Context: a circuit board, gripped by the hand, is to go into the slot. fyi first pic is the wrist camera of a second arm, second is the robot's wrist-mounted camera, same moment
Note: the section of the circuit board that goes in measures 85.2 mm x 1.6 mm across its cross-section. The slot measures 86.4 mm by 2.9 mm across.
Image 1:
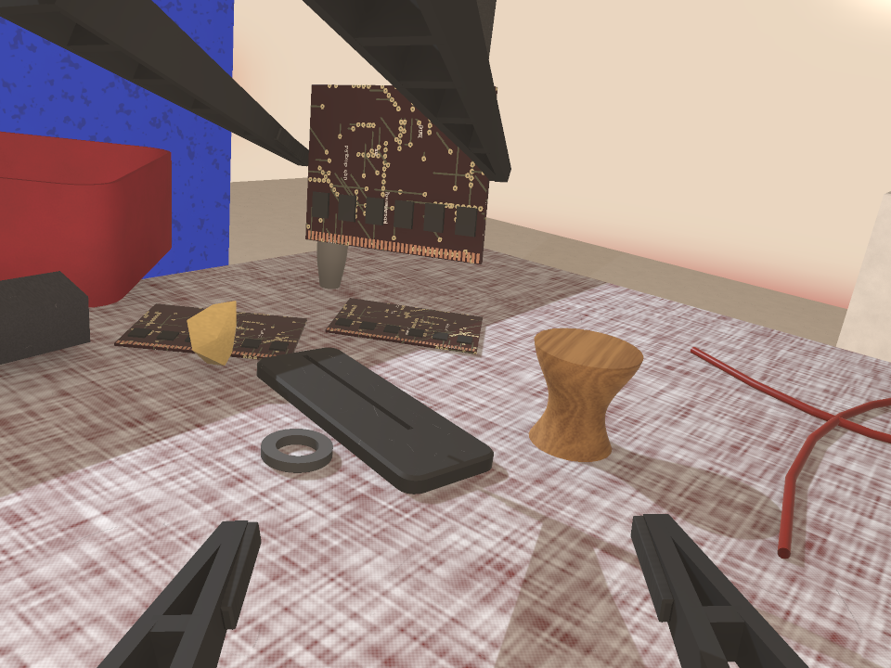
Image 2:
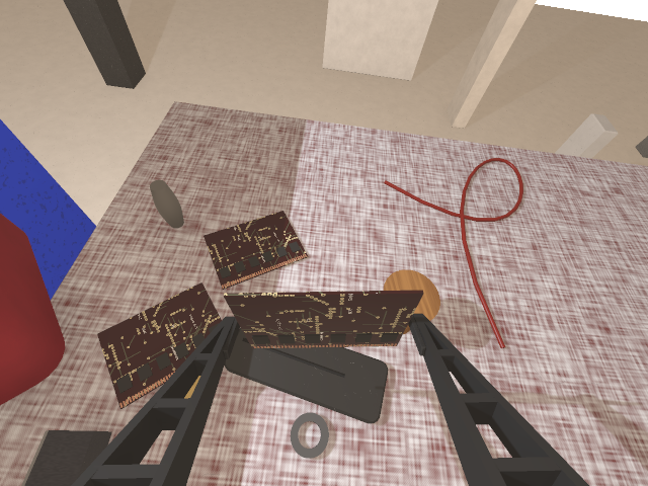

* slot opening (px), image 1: [353, 388]
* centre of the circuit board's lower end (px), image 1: [387, 251]
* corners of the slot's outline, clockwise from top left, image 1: [302, 356], [308, 355], [412, 427], [406, 428]
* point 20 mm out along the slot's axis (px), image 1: [356, 347]
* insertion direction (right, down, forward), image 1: [-0.12, 0.93, 0.34]
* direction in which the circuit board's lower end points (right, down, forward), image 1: [-0.08, 0.98, 0.21]
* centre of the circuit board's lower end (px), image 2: [324, 346]
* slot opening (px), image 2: [293, 357]
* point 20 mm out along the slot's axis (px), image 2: [293, 351]
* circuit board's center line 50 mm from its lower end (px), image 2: [323, 307]
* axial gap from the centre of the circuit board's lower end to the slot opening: 0.0693 m
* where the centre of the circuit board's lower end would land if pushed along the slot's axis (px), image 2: [315, 369]
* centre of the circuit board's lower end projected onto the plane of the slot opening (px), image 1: [373, 407]
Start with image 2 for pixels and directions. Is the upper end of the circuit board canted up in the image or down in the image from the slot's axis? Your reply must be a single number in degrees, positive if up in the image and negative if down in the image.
5
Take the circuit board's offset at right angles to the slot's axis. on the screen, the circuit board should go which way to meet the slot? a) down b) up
b
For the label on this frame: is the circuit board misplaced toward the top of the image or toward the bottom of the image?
Bottom
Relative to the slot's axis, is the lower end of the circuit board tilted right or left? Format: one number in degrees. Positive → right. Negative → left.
6
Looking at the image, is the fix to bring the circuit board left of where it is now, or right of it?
The fix is to bring it left.
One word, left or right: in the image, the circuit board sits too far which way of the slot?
right
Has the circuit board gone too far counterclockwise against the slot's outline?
Yes
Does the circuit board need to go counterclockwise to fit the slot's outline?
No
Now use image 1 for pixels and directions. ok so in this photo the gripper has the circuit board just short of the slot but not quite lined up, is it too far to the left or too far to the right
too far to the right
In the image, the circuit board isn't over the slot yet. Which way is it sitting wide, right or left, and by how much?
Right, 9.5 mm
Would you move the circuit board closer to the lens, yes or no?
No
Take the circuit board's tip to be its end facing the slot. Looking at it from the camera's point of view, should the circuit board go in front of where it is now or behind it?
behind
